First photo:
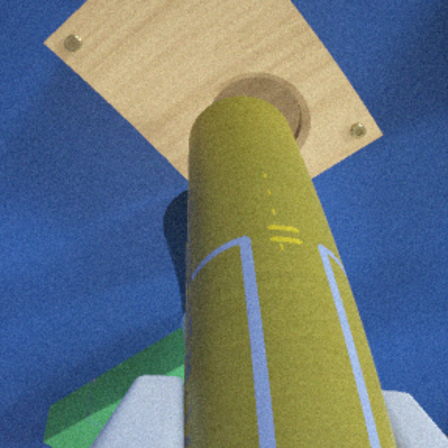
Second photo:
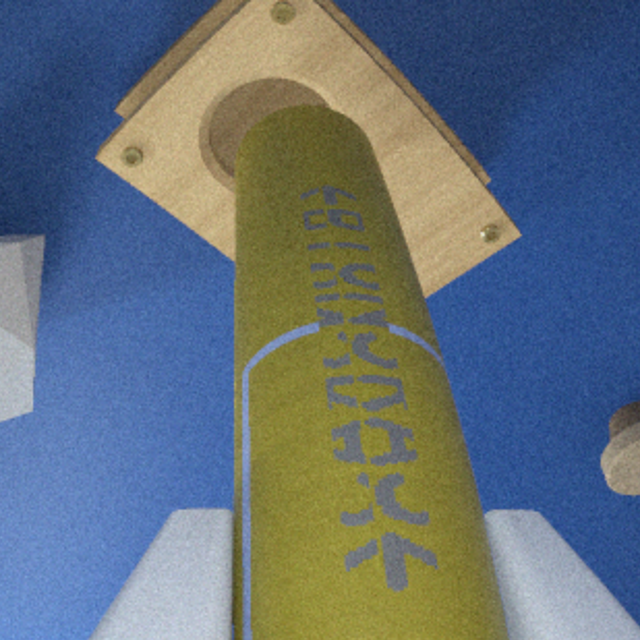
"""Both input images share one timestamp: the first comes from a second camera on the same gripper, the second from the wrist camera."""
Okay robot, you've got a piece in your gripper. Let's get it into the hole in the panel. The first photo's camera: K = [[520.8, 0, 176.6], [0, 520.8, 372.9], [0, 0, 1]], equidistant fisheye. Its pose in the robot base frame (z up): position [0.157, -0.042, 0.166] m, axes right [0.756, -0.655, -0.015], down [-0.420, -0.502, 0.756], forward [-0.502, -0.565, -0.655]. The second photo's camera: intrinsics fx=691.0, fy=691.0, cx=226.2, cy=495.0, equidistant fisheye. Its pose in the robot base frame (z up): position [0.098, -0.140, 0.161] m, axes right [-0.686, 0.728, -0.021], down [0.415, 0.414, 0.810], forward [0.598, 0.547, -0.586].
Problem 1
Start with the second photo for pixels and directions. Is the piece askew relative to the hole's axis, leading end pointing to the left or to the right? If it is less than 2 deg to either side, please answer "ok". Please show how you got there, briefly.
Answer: Leading end at (304, 163)
50 mm back along its center line: (333, 337)
If it were straight, that would be at (329, 337)
The difference has a component of 4.0 px to the right
At about 7.71 px/mm, that's 4.0 / 7.71 = 0.5 mm
Its tail end leans asin(0.5 / 50) = 1° that way, so its leading end points to the left
Answer: ok
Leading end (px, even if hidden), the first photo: (240, 140)
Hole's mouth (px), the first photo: (256, 123)
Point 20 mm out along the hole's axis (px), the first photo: (265, 154)
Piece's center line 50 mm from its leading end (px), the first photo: (261, 256)
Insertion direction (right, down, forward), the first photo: [0.01, -0.76, 0.65]
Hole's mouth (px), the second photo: (273, 140)
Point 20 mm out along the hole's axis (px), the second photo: (277, 186)
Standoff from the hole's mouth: 11.8 mm
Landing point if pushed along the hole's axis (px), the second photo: (300, 137)
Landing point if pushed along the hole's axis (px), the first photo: (236, 123)
